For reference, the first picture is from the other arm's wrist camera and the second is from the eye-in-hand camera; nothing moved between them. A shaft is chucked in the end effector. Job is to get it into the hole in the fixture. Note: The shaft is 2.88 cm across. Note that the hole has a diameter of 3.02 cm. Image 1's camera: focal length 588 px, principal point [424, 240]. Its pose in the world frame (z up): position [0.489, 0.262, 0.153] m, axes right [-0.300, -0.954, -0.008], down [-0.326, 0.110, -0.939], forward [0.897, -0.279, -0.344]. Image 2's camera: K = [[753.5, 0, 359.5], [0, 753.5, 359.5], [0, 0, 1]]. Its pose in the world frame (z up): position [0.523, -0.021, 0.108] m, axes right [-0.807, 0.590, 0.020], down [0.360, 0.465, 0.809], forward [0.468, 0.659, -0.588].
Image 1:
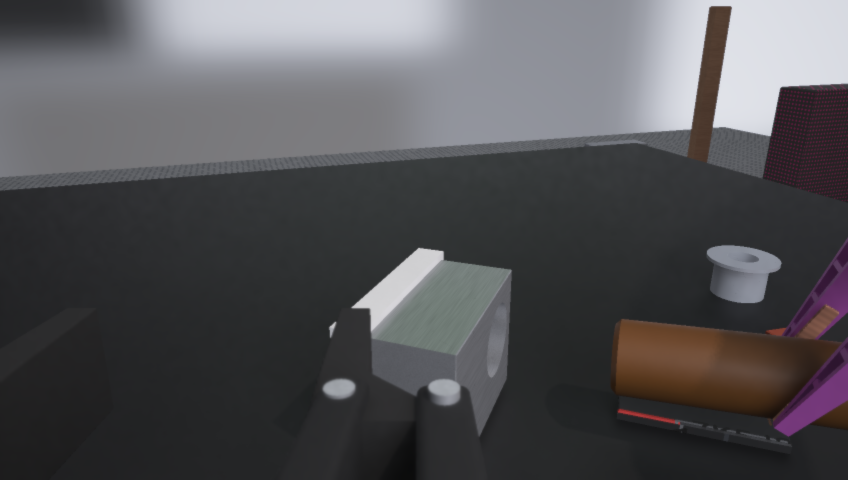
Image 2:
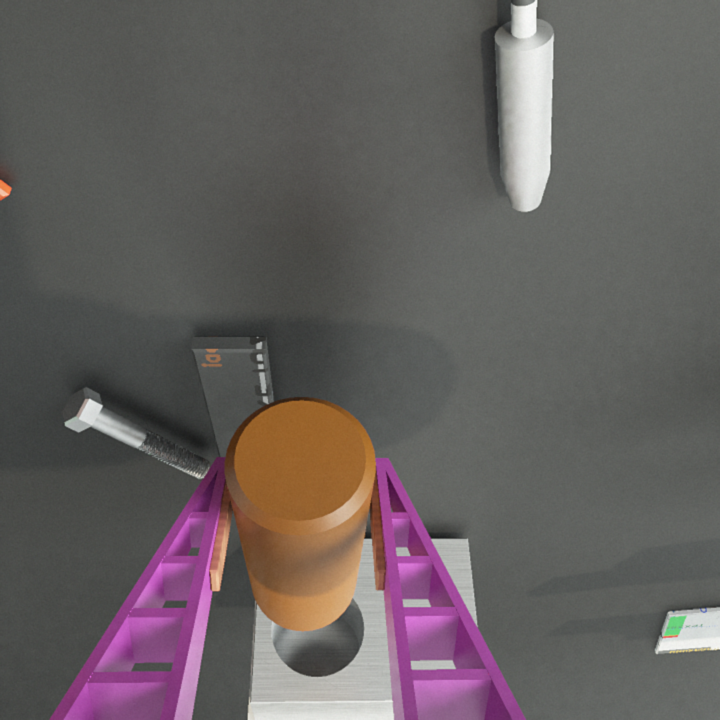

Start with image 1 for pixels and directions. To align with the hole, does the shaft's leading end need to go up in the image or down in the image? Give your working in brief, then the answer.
Tip at [613, 356], hole at [497, 339]
Gap along the axis ≈ 44.7 mm
Pushed straight in, it lands at [499, 335]
Its miss has a component of 4.7 px up in the image
Scale that way ≈ 2.49 px/mm
Offset = 4.7 / 2.49 = 1.9 mm
Answer: Down
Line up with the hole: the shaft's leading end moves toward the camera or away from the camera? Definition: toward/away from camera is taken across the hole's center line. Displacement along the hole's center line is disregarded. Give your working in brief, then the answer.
Image 1: tip at [613, 356], hole at [497, 339]
Image 2: tip at [304, 579], hole at [317, 628]
Let g be the gap along the axis, d the offset away from image 1's camera, and s the offset downward in image 1
s ≈ -1.9 mm
In image 1 it looks 44.4 mm out along the axis: 0.98 g + 0.21 d = 44.4
In image 2 it looks -4.0 mm across the axis (right is positive): -0.87 d + 0.5 s = -4.0
Solving: g = 44.6 mm, d = 3.5 mm
Answer: Toward
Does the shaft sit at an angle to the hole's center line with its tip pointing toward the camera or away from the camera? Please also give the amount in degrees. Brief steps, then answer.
Tip at [613, 356]
50 mm back along its center line: [762, 375]
If it were straight, that would be at [761, 382]
The difference has a component of 1.0 px toward the camera
At about 0.6 px/mm, that's 1.0 / 0.6 = 1.7 mm
Its rear end leans asin(1.7 / 50) = 2° that way, so its tip points away from the camera
Answer: Away, 2 deg
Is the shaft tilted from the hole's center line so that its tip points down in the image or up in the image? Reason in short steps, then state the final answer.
Tip at [613, 356]
50 mm back along its center line: [762, 375]
If it were straight, that would be at [761, 382]
The difference has a component of 7.7 px up in the image
At about 2.88 px/mm, that's 7.7 / 2.88 = 2.7 mm
Its rear end leans asin(2.7 / 50) = 3° that way, so its tip points down in the image
Answer: Down
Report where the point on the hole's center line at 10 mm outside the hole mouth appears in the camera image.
[521, 344]
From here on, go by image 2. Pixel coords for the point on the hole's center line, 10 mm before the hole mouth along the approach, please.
[318, 618]
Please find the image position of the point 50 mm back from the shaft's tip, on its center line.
[302, 513]
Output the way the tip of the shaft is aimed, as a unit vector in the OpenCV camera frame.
[-0.05, 0.54, 0.84]
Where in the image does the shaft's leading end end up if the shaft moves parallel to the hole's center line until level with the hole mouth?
[305, 627]
